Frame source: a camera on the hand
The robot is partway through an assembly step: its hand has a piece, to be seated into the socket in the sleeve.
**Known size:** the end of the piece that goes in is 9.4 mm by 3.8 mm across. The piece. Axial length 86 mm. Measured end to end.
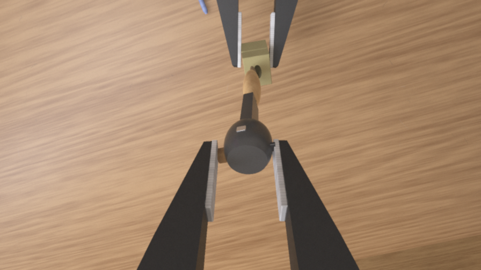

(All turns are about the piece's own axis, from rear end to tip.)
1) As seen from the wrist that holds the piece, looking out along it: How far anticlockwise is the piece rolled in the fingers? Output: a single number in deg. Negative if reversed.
15

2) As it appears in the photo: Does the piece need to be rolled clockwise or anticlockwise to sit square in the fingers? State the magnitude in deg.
Clockwise, 15 degrees
